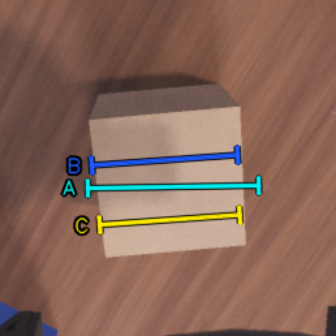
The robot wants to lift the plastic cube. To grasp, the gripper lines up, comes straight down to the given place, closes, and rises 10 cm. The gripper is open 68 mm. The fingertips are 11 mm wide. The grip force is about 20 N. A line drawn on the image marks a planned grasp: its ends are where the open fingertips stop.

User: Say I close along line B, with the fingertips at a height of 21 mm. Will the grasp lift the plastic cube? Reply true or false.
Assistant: true
